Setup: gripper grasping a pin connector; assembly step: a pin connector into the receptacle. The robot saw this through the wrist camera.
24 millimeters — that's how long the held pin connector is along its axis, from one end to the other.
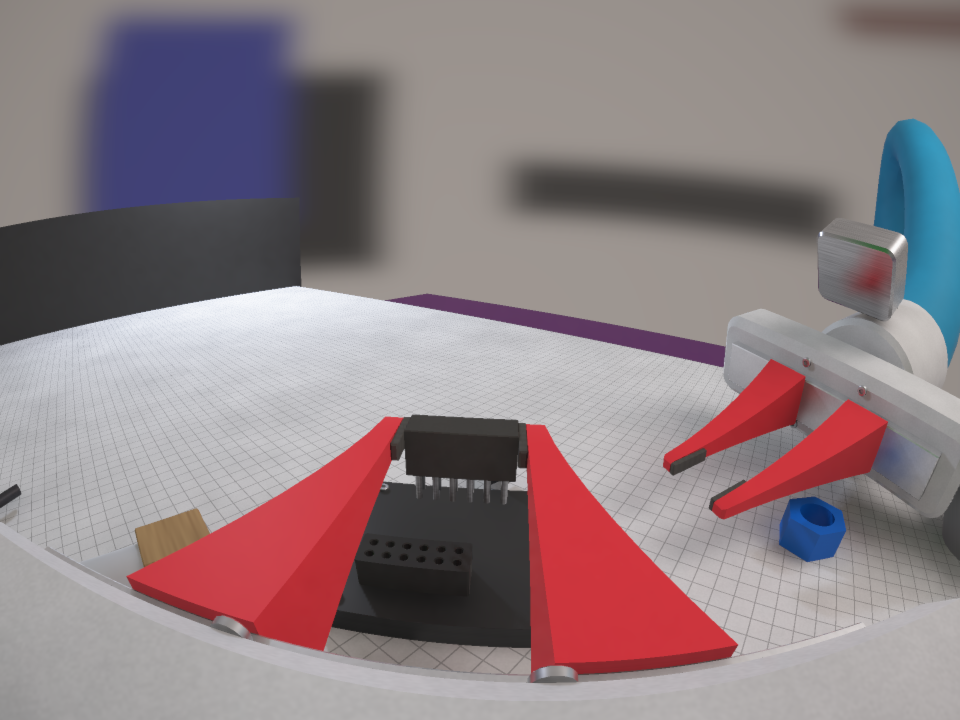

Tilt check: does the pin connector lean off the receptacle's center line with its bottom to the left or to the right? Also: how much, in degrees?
0 degrees
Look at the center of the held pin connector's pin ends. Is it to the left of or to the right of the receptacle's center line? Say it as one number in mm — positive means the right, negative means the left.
14.7
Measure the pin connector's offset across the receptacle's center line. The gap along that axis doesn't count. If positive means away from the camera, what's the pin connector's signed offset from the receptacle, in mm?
+15.0 mm
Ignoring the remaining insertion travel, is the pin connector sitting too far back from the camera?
Yes.
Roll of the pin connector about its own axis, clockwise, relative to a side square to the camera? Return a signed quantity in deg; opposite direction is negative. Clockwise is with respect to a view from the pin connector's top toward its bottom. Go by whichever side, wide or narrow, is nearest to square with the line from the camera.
5
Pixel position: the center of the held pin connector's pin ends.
(462, 495)
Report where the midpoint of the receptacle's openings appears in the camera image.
(414, 552)
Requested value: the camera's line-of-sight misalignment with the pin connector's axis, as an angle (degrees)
55
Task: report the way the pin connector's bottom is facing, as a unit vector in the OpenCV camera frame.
[-0.03, 0.96, 0.30]
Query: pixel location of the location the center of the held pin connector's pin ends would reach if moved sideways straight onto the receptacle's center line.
(412, 526)
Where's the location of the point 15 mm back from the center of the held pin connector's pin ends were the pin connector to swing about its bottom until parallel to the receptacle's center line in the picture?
(462, 453)
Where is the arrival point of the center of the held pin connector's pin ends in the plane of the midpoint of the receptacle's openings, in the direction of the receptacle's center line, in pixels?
(461, 520)
